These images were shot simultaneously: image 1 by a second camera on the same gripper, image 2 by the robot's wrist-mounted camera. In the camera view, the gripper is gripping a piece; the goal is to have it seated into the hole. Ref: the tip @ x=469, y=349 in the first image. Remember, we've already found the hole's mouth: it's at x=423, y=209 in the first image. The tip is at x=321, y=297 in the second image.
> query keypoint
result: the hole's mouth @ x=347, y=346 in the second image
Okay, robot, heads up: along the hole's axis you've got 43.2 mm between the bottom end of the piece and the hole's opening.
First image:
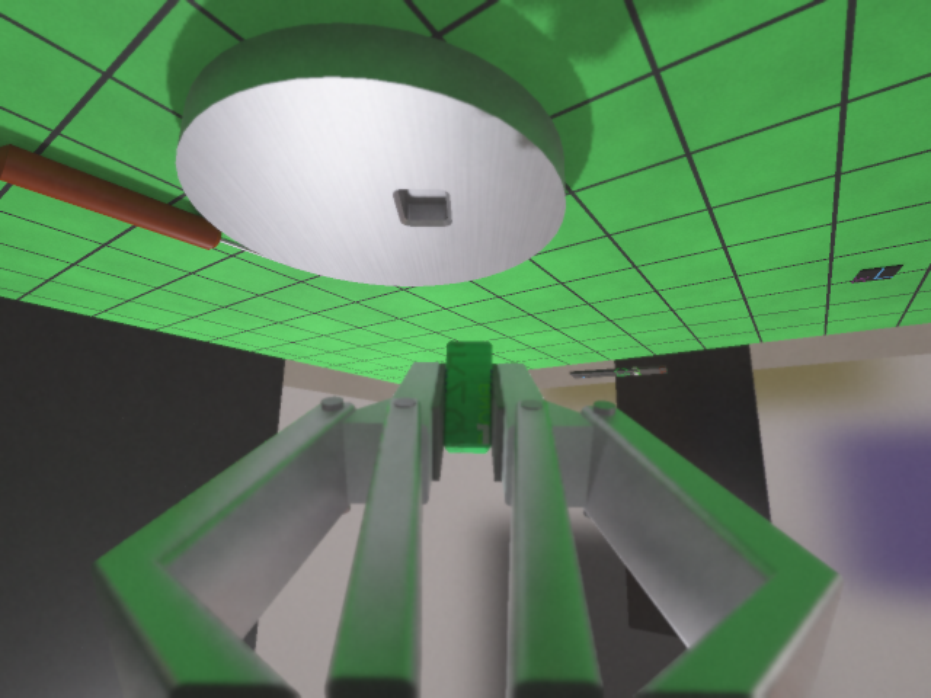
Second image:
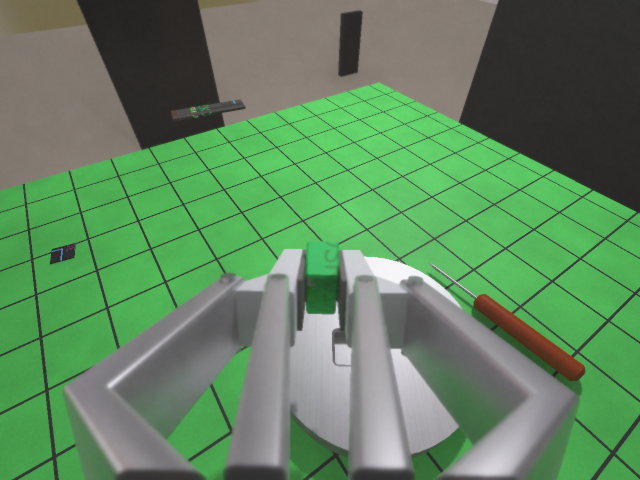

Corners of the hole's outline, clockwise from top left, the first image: x=396, y=191, x=444, y=192, x=447, y=224, x=405, y=224
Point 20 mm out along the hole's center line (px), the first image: x=421, y=270
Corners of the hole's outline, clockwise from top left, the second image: x=334, y=330, x=359, y=330, x=362, y=363, x=335, y=363
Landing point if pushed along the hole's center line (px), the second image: x=320, y=343
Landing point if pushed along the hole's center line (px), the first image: x=471, y=212
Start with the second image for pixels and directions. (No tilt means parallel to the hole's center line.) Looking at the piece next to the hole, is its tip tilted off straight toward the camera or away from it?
Its tip is tilted off away from the camera.
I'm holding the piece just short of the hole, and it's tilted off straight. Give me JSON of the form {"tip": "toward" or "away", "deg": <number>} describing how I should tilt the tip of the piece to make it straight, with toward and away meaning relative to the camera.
{"tip": "toward", "deg": 3}
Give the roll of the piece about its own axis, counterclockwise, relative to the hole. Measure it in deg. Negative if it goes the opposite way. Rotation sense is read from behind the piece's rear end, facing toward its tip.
0
